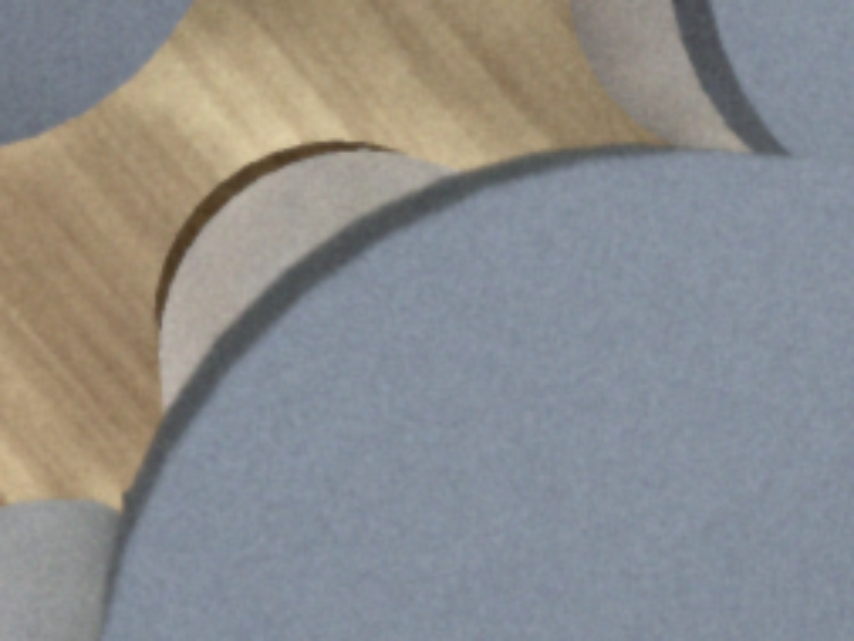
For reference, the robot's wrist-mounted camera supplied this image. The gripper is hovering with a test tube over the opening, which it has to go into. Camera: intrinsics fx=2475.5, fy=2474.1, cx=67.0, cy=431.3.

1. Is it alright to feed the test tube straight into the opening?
Yes. It's lined up and straight, so slide it straight in.

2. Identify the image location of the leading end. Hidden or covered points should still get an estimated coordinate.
(359, 351)

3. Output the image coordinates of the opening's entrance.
(335, 323)

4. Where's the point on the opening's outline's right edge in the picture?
(518, 324)

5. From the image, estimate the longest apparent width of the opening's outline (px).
366 px

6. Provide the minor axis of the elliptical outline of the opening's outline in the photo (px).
358 px

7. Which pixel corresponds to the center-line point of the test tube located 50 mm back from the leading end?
(449, 461)

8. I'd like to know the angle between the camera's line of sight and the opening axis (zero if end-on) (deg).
7°

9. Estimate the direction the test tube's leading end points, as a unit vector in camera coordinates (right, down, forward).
[0.03, -0.14, 0.99]

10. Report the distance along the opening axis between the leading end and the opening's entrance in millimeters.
Can't tell exactly when looking along the axis: probably 12 to 33 mm. A side view would settle it.

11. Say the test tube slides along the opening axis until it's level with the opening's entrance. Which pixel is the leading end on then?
(335, 321)

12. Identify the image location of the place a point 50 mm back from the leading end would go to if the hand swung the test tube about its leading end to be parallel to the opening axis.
(449, 464)
